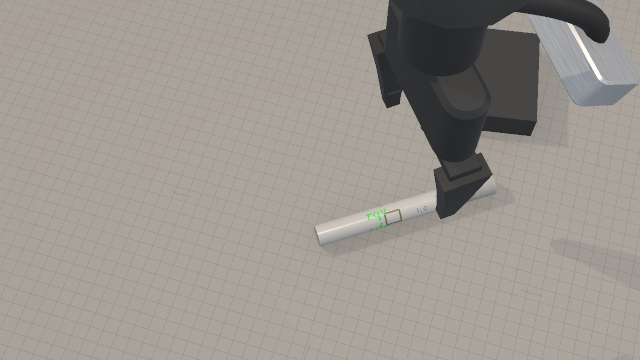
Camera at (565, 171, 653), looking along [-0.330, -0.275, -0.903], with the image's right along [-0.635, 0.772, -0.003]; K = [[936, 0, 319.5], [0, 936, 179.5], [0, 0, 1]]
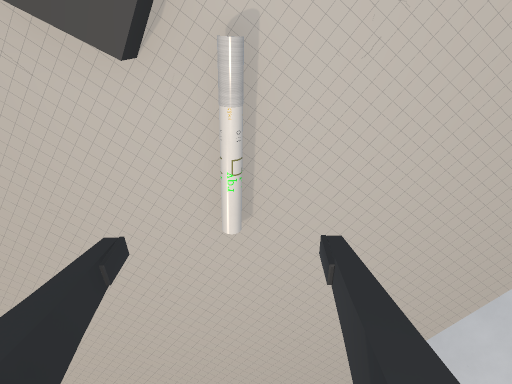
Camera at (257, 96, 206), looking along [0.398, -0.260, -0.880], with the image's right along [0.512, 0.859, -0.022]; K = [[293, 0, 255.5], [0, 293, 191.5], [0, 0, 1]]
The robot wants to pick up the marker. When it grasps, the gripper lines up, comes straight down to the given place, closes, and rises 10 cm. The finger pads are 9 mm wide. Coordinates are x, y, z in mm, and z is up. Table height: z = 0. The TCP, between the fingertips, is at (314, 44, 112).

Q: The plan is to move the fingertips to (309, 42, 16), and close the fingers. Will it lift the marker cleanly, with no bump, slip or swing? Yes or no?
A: No
